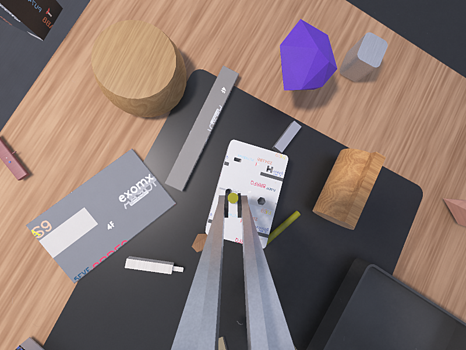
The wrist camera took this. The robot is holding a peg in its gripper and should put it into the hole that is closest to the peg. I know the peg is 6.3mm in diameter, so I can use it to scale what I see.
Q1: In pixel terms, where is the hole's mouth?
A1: [228, 192]
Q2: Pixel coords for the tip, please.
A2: [232, 200]
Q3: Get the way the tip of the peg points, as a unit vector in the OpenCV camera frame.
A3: [0.00, 0.14, 0.99]
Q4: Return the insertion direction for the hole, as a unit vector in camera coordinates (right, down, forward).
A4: [-0.11, 0.05, 0.99]
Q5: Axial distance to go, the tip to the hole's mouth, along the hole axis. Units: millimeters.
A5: Can't tell exactly when looking along the axis: probably 0 to 10 mm. A side view would settle it.
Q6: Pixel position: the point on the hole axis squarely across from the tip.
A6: [228, 192]
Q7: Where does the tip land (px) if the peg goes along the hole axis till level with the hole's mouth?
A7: [232, 200]
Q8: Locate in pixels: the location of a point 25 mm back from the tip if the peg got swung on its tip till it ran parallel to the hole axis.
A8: [236, 202]
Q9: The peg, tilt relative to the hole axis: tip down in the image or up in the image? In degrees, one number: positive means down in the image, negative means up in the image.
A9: 5.2
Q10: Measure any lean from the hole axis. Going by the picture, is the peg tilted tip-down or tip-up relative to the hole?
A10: tip-down
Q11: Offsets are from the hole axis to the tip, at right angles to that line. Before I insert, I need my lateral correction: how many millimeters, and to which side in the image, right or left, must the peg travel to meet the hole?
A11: 3.8 mm, left
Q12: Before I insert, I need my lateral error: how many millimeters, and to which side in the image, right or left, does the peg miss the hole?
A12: 3.8 mm, right
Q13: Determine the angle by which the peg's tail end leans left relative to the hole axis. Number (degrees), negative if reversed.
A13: 6.2
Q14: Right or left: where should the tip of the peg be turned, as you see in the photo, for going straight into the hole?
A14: left
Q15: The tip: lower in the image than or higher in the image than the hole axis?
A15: lower
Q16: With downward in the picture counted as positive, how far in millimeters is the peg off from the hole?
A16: +7.9 mm
